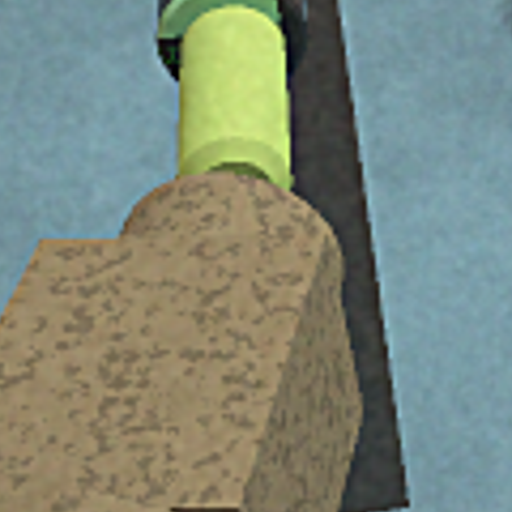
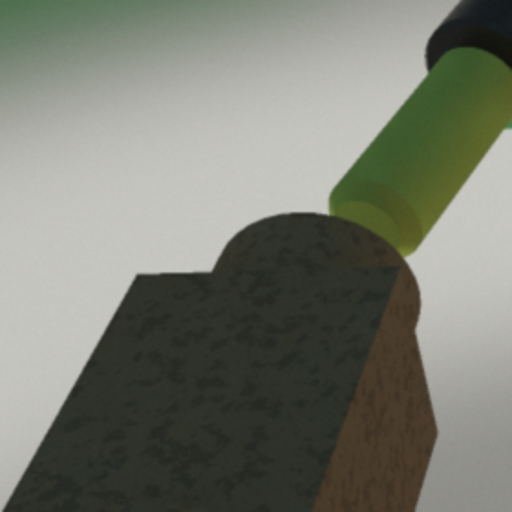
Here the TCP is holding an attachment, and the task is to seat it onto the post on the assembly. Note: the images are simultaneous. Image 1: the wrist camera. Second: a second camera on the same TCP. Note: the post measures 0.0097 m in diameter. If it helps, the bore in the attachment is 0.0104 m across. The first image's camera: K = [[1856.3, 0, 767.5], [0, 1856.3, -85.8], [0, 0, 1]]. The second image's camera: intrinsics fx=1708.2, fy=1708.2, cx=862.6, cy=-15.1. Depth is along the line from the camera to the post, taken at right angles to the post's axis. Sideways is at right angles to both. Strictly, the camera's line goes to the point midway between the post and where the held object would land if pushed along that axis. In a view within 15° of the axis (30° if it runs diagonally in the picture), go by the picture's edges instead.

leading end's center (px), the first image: (233, 257)
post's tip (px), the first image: (234, 193)
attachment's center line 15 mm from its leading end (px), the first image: (183, 390)
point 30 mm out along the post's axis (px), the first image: (235, 438)
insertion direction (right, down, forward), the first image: [-0.25, -0.46, 0.85]
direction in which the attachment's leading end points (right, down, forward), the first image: [0.00, -0.51, 0.86]
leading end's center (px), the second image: (319, 290)
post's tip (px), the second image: (367, 229)
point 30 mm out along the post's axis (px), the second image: (179, 471)
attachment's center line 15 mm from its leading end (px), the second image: (268, 412)
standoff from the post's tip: 0.009 m
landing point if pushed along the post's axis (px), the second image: (367, 228)
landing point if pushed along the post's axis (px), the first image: (233, 194)

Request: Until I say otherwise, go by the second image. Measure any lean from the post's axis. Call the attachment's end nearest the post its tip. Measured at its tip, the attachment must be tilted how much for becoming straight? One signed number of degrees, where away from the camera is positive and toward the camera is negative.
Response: -10°

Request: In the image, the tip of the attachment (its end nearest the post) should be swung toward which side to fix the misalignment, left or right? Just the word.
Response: right

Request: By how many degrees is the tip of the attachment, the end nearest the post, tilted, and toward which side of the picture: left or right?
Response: 11° to the left

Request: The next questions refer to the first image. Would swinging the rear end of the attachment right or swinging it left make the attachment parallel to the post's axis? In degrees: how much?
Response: 14° right

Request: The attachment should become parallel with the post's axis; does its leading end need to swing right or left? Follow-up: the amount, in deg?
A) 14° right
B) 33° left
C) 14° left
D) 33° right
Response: C

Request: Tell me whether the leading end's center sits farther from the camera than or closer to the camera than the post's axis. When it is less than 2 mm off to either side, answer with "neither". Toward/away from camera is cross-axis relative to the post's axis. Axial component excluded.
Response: neither
